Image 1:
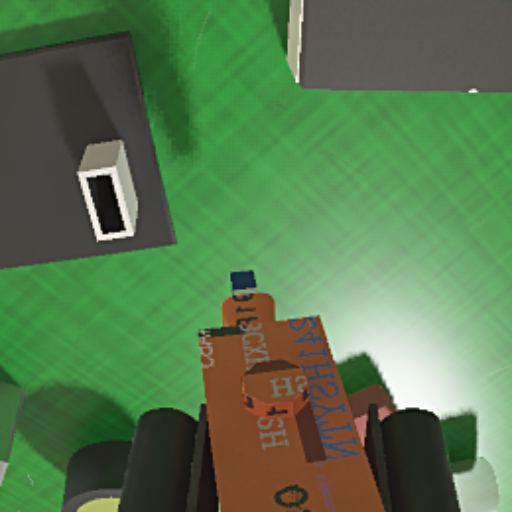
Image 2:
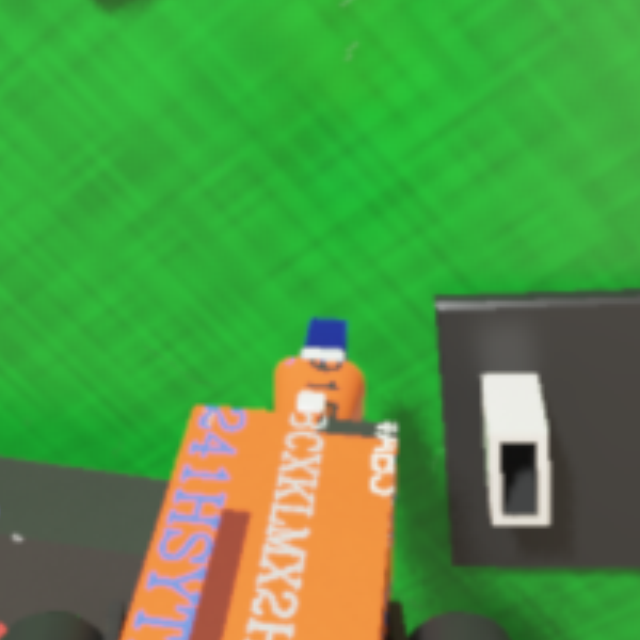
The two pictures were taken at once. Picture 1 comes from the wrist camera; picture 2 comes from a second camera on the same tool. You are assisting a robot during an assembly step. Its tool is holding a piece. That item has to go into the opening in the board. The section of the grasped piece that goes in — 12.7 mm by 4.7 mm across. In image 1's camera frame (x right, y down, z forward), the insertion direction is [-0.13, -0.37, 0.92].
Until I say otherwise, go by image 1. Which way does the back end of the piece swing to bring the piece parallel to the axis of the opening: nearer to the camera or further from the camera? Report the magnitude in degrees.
1 degree further

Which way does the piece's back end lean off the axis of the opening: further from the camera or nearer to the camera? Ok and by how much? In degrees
1 degree nearer

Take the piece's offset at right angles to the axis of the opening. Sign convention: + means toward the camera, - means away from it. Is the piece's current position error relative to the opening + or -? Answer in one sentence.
The error is -.

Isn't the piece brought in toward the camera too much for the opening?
No

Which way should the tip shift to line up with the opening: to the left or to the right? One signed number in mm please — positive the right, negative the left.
-28.0

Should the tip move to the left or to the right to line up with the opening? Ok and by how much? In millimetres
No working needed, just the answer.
28.0 mm left

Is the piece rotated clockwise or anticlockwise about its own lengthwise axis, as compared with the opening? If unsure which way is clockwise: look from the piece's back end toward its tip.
clockwise
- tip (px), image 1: (243, 293)
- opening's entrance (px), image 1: (106, 204)
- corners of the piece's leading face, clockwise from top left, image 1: (231, 272), (251, 270), (254, 312), (235, 315)
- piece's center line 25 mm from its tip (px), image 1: (259, 373)
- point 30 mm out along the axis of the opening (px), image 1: (86, 297)
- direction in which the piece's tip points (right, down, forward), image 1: [-0.17, -0.35, 0.92]
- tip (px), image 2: (330, 354)
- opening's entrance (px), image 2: (519, 479)
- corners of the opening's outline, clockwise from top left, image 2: (498, 441), (537, 441), (539, 517), (501, 517)
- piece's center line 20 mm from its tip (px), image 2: (311, 465)
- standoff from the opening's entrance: 3.5 mm
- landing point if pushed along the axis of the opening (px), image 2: (331, 338)
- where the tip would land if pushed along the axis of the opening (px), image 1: (241, 283)
